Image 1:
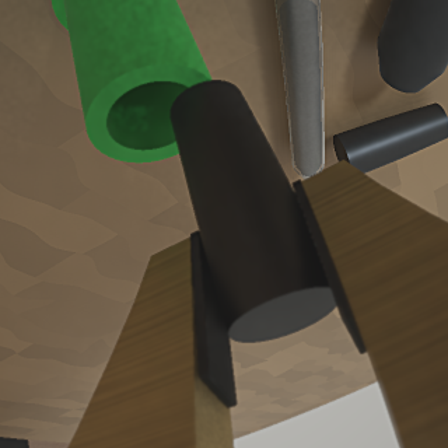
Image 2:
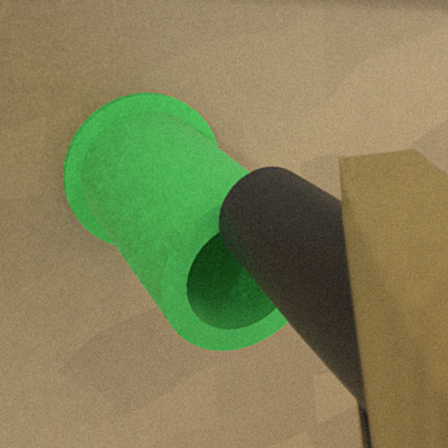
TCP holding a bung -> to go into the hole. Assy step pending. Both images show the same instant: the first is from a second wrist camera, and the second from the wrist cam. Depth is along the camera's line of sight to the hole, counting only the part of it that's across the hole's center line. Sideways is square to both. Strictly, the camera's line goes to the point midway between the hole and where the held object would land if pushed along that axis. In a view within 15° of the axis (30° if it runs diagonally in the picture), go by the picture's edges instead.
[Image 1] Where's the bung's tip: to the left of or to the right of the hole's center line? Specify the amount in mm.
7 mm right
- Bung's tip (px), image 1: (206, 108)
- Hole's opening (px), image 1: (154, 117)
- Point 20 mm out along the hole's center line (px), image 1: (194, 248)
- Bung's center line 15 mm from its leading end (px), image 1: (242, 199)
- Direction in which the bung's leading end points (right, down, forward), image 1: [-0.23, -0.80, 0.55]
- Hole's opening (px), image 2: (243, 276)
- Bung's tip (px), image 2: (264, 214)
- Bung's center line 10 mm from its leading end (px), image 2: (314, 257)
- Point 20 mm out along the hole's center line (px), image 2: (347, 386)
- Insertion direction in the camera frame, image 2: [-0.44, -0.44, 0.78]
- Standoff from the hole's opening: 0 mm
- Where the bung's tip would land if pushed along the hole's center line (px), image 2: (263, 213)
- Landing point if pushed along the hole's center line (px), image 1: (206, 107)
